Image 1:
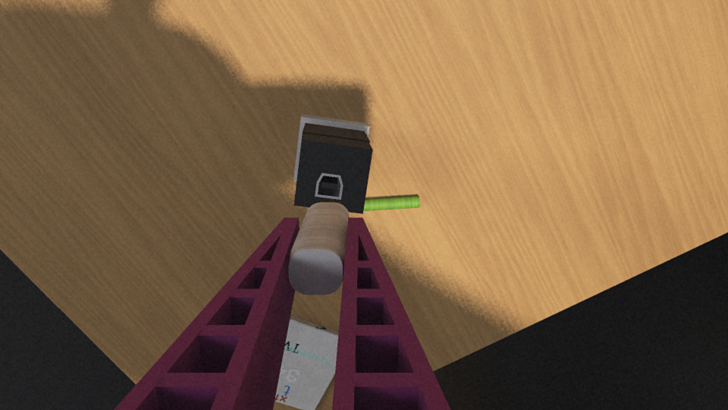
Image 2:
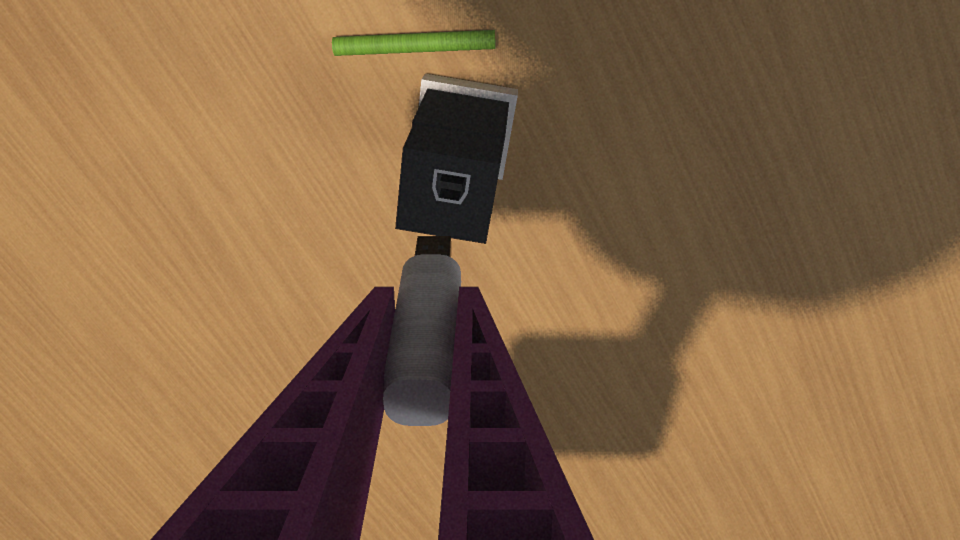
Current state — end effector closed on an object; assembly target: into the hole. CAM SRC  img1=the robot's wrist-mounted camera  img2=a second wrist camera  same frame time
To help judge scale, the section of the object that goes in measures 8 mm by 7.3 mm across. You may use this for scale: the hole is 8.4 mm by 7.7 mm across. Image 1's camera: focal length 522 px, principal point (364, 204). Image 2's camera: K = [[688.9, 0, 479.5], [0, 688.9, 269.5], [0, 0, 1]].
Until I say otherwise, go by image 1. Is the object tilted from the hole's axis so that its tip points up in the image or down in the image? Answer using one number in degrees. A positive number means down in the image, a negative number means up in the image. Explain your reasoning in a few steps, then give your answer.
Tip at (330, 210)
50 mm back along its center line: (316, 267)
If it were straight, that would be at (332, 269)
The difference has a component of 2.7 px up in the image
At about 4.03 px/mm, that's 2.7 / 4.03 = 0.7 mm
Its tail end leans asin(0.7 / 50) = 1° that way, so its tip points down in the image
Final answer: 1
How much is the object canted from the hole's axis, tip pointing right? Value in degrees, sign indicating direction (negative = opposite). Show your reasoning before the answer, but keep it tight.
Tip at (330, 210)
50 mm back along its center line: (316, 267)
If it were straight, that would be at (332, 269)
The difference has a component of 15.8 px left
At about 4.33 px/mm, that's 15.8 / 4.33 = 3.6 mm
Its tail end leans asin(3.6 / 50) = 4° that way, so its tip points right
Final answer: 4
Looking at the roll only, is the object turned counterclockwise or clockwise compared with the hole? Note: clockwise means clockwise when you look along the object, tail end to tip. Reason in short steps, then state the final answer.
Across its tip, its midline runs from (318, 210) to (342, 210)
Matched to the hole, that would run from (318, 208) to (342, 212)
So it's rolled about 8° counterclockwise
Final answer: Counterclockwise
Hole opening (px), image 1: (329, 186)
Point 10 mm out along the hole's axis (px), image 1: (329, 192)
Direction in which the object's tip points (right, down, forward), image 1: [0.00, -0.25, 0.97]
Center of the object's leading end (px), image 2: (434, 248)
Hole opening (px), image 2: (450, 187)
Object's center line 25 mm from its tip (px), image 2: (428, 309)
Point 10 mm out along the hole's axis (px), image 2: (446, 202)
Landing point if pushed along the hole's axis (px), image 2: (450, 187)
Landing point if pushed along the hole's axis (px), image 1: (329, 186)
